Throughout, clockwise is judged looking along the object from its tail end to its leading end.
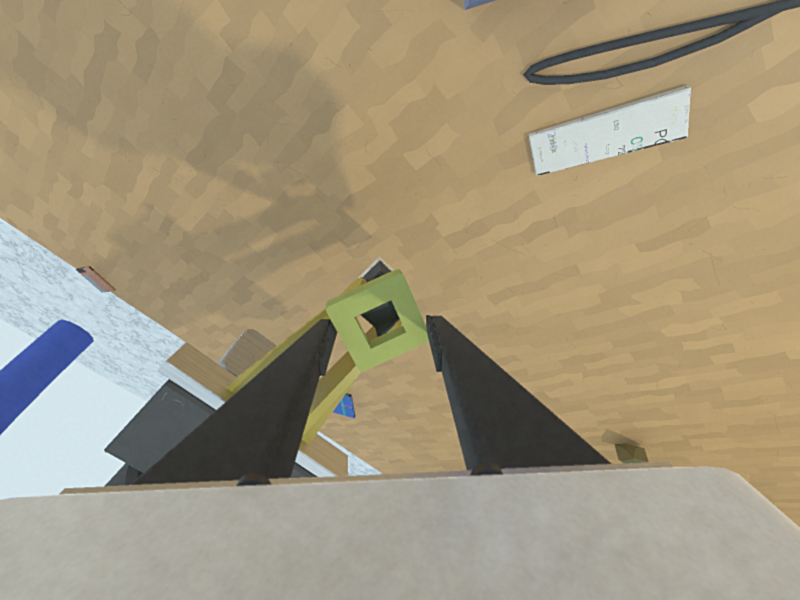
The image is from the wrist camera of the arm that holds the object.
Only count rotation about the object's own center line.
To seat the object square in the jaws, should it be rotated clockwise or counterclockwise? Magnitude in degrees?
21 degrees clockwise
